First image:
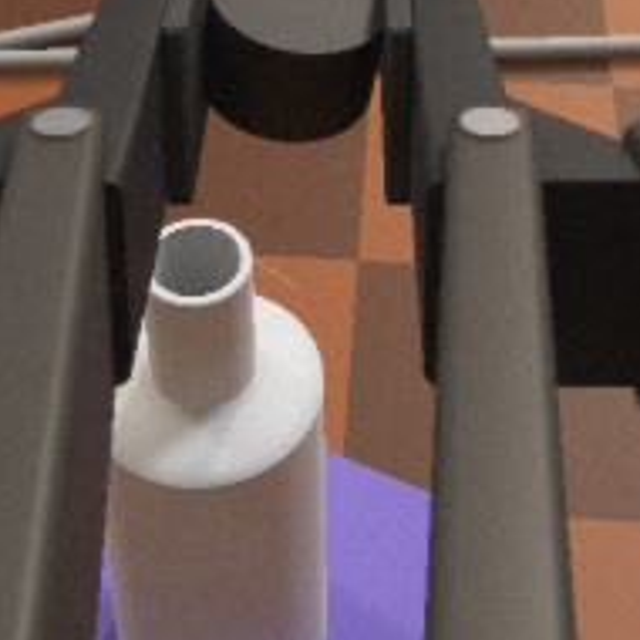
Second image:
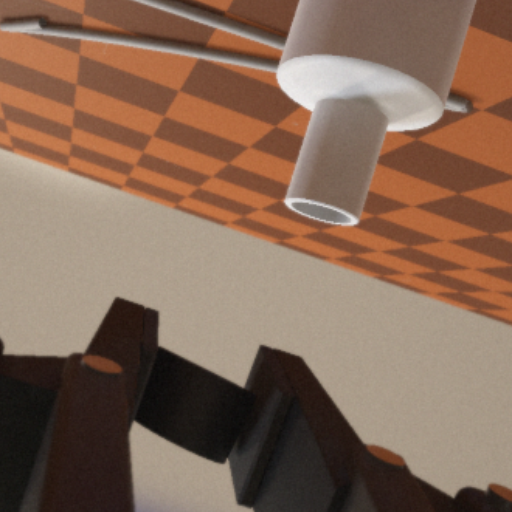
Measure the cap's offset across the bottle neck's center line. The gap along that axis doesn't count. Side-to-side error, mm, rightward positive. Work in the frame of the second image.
-10 mm
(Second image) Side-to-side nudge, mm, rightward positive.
10 mm
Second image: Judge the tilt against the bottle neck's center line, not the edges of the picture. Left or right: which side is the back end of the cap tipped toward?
Left
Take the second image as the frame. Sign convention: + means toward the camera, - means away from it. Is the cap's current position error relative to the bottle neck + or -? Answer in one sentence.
The error is +.
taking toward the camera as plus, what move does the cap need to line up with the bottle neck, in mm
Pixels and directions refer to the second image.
-6 mm
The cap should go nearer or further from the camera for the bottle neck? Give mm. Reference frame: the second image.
Further, 6 mm.
